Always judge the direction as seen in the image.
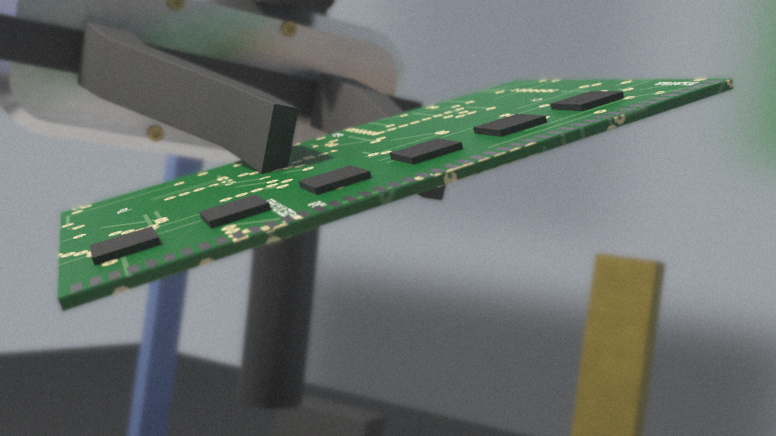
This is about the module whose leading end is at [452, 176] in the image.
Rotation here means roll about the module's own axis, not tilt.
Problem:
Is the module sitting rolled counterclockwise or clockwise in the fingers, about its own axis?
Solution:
counterclockwise

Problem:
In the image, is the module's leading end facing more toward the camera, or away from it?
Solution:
toward

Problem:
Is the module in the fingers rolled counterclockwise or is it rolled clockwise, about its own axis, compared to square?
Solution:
counterclockwise
